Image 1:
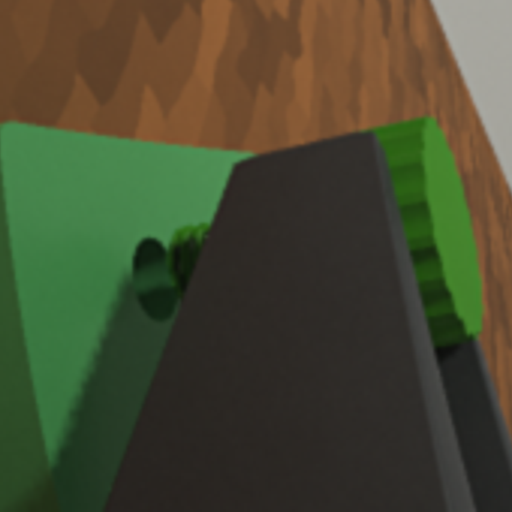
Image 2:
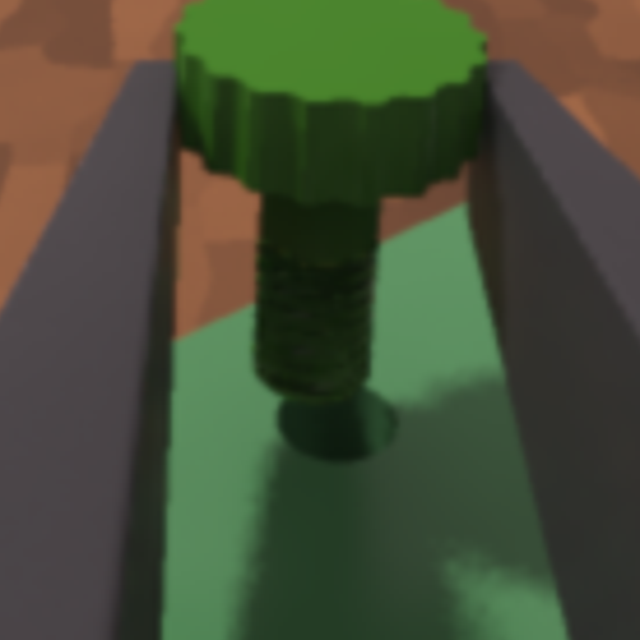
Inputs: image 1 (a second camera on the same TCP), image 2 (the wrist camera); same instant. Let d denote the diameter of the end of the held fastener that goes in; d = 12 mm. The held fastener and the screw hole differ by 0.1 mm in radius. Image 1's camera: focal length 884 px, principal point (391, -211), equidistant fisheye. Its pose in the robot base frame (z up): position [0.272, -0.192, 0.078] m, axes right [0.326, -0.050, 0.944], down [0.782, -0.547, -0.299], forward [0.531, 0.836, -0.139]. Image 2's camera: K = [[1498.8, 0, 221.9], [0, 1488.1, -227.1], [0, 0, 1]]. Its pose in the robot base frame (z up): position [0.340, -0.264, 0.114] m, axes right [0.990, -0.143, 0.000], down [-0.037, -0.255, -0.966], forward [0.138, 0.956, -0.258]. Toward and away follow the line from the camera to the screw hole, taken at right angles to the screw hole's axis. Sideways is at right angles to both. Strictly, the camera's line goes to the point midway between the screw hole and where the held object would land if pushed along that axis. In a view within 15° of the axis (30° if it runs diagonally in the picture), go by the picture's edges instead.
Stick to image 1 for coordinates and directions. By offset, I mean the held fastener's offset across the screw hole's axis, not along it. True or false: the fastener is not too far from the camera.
True
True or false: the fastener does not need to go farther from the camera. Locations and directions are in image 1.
False
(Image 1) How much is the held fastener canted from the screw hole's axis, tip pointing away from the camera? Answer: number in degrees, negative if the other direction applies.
-2
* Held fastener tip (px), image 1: (187, 268)
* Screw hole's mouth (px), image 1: (156, 279)
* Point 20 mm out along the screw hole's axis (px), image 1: (289, 262)
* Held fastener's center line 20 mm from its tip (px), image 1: (331, 249)
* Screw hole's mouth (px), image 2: (336, 419)
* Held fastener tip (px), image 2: (310, 368)
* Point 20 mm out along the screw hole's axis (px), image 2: (340, 243)
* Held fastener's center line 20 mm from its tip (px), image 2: (321, 185)
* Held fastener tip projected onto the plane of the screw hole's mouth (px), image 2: (309, 425)
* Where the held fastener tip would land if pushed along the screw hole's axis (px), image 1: (144, 273)
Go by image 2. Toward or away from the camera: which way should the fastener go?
Away from the camera
